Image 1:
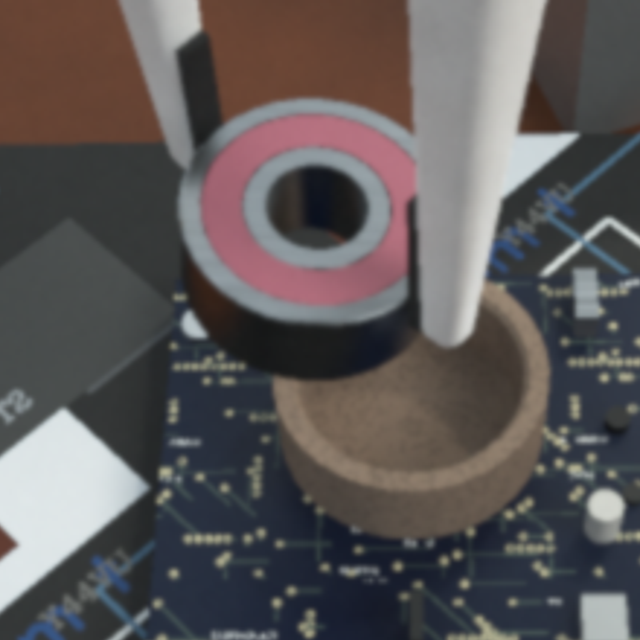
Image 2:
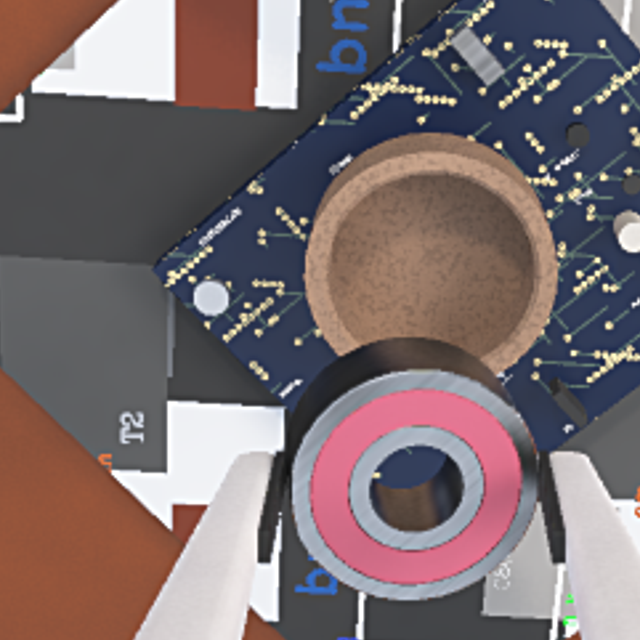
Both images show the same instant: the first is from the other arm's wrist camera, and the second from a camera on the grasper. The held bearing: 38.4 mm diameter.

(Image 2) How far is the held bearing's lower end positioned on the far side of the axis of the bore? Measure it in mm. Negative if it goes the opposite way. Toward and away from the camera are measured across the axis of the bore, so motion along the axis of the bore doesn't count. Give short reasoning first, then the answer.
Image 2: leading end at (403, 448), bore at (431, 276)
Image 1: leading end at (310, 269), bore at (410, 371)
Let g be the gap along the axis, d the offset away from image 2's camera, and s the offset to the right in image 2
s ≈ -5.1 mm
In image 2 it looks 27.7 mm out along the axis: 0.32 g + 0.95 d + 0.03 s = 27.7
In image 1 it looks 15.4 mm out along the axis: 0.57 g - 0.62 d - 0.54 s = 15.4
Solving: g = 39.6 mm, d = 16.0 mm
=> 16.0
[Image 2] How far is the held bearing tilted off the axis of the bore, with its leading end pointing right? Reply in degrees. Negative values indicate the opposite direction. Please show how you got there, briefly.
Leading end at (403, 448)
10 mm back along its center line: (412, 474)
If it were straight, that would be at (403, 476)
The difference has a component of 8.7 px right
At about 6.43 px/mm, that's 8.7 / 6.43 = 1.4 mm
Its back end leans asin(1.4 / 10) = 8° that way, so its leading end points left
=> -8
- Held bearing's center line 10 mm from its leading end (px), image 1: (314, 229)
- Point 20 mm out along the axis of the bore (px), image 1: (409, 301)
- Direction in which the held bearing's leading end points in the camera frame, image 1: [-0.07, 0.43, 0.90]
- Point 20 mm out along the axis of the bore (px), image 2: (432, 312)
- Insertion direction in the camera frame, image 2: [0.00, -0.34, 0.94]
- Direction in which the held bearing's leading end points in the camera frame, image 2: [-0.13, -0.30, 0.94]
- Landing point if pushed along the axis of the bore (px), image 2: (404, 356)
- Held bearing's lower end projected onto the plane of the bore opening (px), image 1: (325, 416)
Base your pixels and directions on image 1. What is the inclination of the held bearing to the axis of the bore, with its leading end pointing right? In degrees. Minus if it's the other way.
-7
